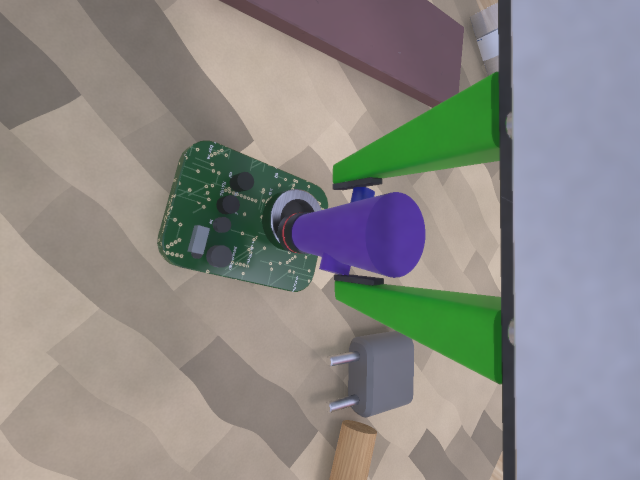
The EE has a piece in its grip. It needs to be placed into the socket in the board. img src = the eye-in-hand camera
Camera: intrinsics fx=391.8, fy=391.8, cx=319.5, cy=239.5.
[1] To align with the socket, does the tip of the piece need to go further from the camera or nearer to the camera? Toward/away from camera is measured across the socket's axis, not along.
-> further
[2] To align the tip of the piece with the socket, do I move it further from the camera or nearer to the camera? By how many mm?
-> further, 4.2 mm
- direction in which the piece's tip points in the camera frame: [-0.58, -0.03, 0.81]
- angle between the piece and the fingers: 1.2°
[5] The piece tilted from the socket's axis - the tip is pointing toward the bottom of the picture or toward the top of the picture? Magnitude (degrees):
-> up, 1.2°
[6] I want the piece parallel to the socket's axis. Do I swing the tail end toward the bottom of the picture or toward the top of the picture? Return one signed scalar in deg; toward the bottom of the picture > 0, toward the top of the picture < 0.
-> -1.2
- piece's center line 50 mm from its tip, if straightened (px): (396, 230)
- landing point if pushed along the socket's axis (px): (289, 233)
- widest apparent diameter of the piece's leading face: 37 px
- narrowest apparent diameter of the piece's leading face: 32 px
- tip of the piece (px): (294, 232)
